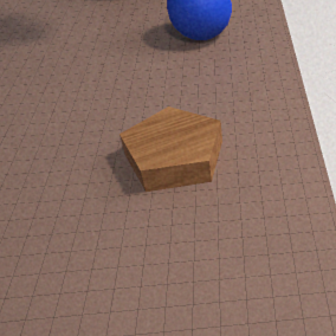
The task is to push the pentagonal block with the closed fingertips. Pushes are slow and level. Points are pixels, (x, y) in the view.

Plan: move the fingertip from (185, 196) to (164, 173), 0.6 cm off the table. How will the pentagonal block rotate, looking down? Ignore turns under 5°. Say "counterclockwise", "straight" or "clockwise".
clockwise
